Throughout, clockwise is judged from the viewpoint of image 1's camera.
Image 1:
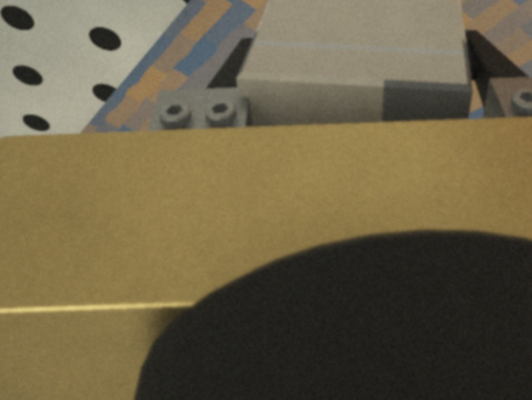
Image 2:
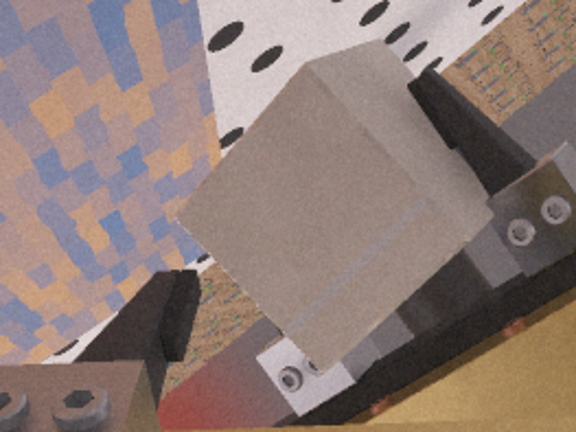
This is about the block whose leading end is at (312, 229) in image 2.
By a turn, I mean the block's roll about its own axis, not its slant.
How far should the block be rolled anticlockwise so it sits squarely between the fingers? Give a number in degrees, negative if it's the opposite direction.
+8.7

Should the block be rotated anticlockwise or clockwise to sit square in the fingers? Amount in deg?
8.7° anticlockwise
